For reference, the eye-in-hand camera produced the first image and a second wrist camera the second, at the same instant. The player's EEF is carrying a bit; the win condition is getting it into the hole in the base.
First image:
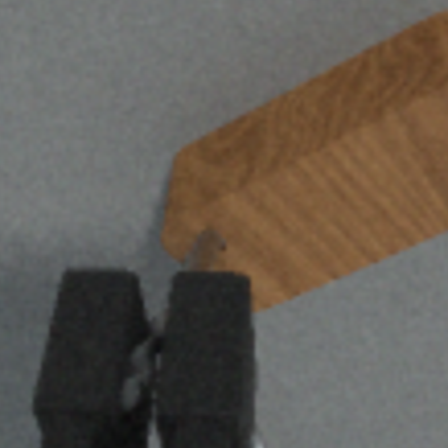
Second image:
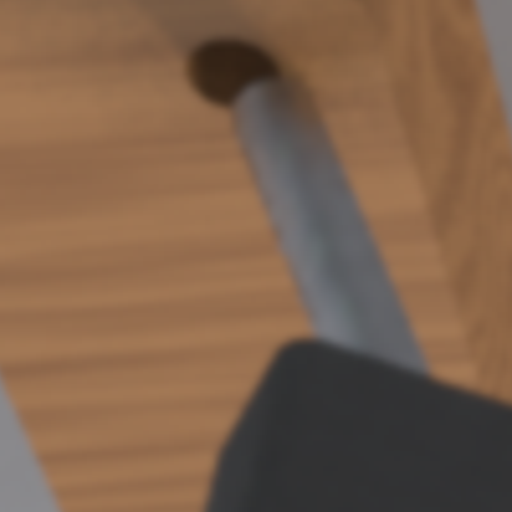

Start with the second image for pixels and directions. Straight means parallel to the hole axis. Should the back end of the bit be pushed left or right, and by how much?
Left, 27°

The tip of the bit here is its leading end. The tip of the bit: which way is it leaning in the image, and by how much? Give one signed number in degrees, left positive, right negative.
27°

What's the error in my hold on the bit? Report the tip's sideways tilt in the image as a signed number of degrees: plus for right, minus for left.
-27°

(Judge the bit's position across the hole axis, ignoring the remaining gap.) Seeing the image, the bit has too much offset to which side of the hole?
The right

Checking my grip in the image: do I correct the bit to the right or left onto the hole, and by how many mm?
Left, 2.1 mm
